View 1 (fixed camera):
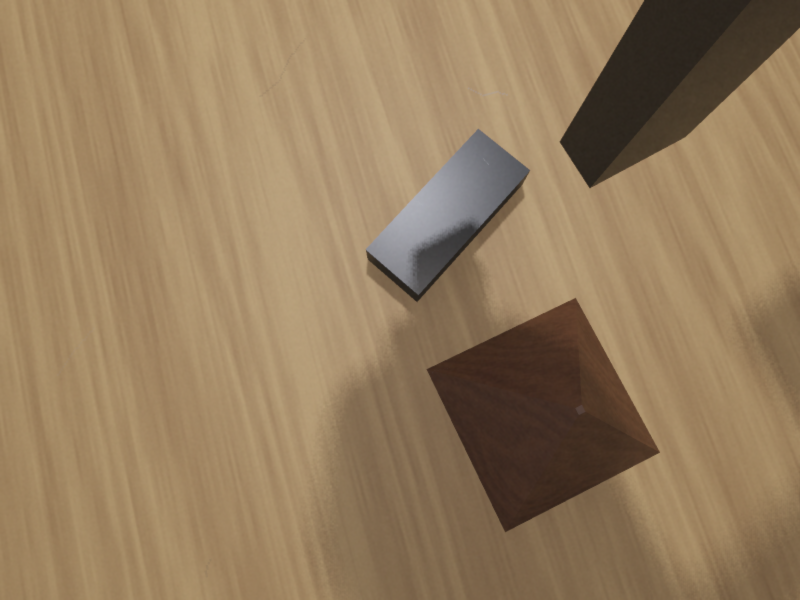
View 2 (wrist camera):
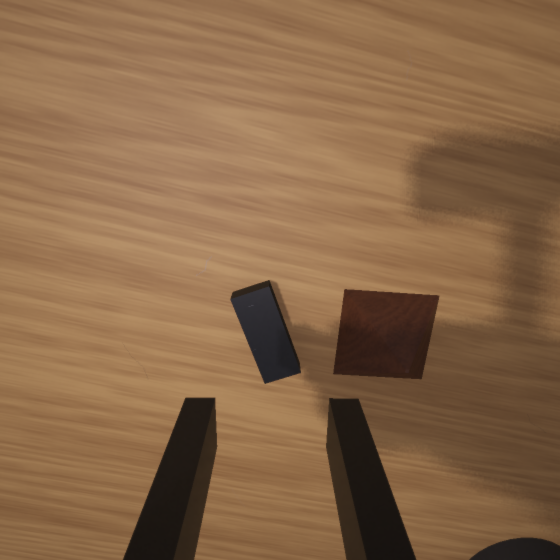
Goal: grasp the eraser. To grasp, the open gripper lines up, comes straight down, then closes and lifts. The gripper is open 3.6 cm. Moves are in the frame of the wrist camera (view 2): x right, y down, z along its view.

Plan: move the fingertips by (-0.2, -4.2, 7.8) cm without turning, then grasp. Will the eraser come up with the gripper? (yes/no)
no
